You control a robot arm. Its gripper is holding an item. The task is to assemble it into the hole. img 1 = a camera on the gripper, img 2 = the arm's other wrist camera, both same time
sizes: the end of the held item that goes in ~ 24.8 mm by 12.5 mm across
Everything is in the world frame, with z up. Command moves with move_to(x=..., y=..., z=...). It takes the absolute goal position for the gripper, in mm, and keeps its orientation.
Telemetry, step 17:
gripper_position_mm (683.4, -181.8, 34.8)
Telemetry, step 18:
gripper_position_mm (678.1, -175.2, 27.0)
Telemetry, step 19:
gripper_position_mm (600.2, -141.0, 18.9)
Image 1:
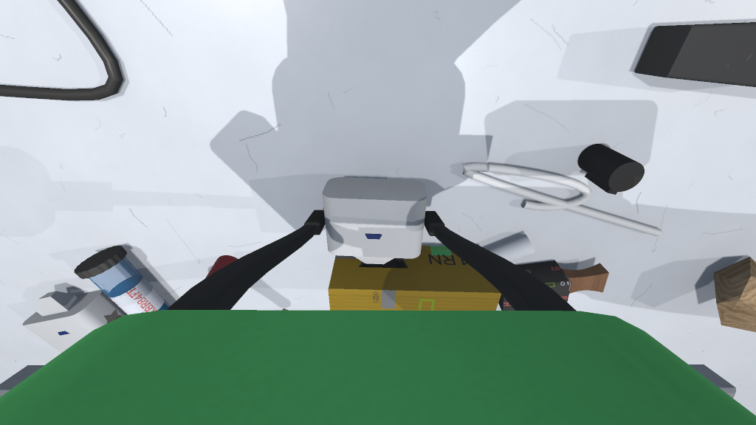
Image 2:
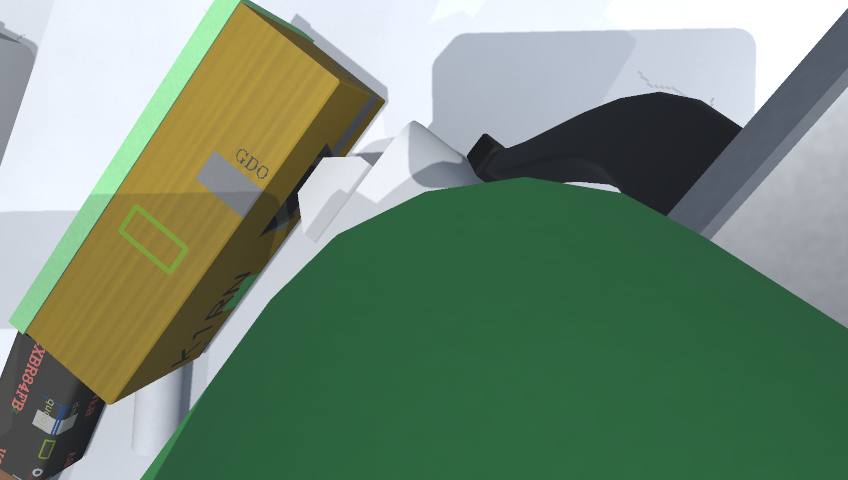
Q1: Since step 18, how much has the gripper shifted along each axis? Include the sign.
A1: (-77.9, 34.2, -8.1)
